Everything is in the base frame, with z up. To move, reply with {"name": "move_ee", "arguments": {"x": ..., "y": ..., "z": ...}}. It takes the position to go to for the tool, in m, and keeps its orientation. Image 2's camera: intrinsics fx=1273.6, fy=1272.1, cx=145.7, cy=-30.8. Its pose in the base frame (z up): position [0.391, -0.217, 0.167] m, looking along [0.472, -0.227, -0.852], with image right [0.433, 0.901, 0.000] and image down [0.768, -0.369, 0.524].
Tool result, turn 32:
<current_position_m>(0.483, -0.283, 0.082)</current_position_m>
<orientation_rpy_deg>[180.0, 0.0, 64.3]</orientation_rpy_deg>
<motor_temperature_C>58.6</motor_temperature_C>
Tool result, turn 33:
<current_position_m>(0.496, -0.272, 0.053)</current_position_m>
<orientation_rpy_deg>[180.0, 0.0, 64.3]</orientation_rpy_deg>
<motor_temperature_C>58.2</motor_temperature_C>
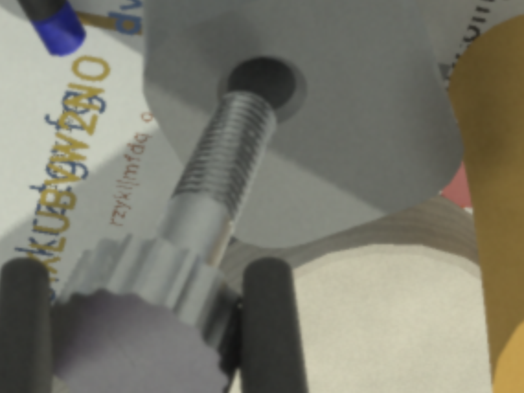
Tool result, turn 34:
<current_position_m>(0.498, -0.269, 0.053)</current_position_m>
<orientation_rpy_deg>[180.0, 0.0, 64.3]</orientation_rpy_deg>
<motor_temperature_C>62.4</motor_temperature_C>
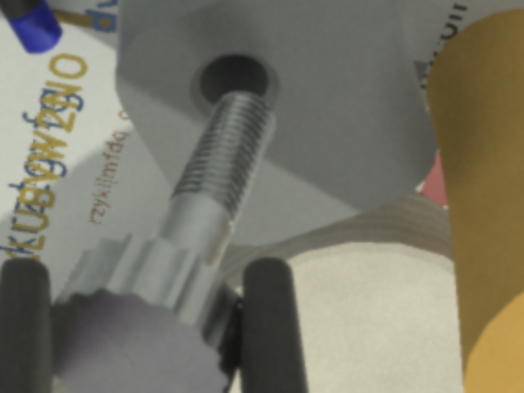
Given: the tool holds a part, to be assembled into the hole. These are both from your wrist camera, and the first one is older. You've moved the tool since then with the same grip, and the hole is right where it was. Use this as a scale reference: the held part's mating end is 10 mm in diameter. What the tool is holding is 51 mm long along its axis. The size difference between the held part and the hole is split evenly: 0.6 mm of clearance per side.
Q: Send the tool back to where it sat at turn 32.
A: {"name": "move_ee", "arguments": {"x": 0.483, "y": -0.283, "z": 0.082}}
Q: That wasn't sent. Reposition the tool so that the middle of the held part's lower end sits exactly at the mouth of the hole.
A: {"name": "move_ee", "arguments": {"x": 0.498, "y": -0.270, "z": 0.045}}
